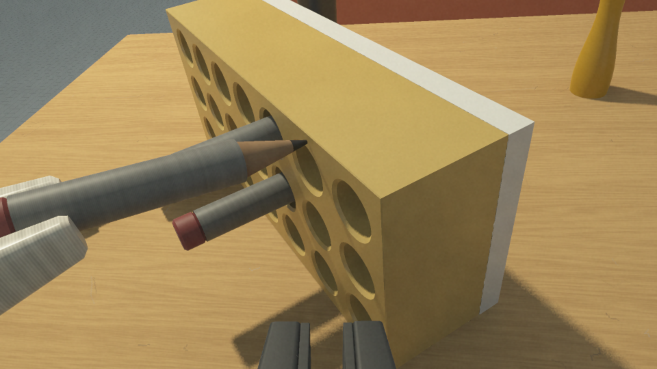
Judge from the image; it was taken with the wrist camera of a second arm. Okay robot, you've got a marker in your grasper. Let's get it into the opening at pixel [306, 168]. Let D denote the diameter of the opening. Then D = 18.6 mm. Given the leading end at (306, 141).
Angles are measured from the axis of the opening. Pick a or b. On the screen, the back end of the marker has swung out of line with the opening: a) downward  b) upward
b

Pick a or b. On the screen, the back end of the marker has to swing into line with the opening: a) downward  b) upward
a

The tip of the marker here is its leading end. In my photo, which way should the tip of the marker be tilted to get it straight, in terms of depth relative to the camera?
Toward the camera

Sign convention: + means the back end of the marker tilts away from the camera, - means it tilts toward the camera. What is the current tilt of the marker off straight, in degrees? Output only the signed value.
-5.2

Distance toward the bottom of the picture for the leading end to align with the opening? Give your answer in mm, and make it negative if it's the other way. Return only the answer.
7.7

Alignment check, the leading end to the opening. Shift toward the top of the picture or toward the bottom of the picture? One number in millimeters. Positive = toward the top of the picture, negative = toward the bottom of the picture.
-7.7

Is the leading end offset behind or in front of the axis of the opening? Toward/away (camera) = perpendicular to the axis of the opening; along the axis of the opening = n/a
In front

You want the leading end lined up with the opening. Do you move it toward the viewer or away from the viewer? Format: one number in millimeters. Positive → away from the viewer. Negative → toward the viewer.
10.8

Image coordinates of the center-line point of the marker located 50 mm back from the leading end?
(139, 188)

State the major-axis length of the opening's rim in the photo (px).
56 px

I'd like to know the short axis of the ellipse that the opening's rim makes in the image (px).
18 px

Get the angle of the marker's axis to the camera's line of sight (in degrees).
65.3 degrees

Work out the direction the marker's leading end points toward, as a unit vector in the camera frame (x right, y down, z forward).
[0.86, -0.28, 0.43]

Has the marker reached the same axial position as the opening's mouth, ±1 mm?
Yes

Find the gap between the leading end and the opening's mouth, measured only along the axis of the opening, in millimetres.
0.2 mm

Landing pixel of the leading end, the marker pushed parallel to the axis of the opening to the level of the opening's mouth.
(307, 141)

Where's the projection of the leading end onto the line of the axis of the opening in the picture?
(306, 168)
